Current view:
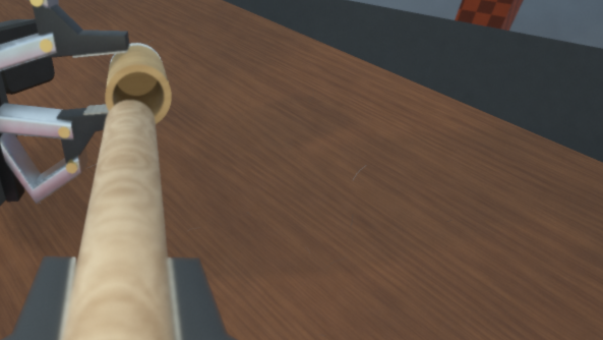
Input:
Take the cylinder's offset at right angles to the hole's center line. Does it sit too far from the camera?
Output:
Yes.

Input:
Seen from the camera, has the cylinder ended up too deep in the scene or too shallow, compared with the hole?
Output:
Too deep

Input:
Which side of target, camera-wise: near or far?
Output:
Far.

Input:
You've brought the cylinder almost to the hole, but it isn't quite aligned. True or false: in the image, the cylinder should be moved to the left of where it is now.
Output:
False

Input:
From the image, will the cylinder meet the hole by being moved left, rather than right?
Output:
No

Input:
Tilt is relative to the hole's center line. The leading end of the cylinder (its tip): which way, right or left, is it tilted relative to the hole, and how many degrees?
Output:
Right, 2°

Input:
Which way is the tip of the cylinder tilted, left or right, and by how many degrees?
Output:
Right, 2 degrees

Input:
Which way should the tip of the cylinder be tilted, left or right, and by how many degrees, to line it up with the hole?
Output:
Left, 2 degrees
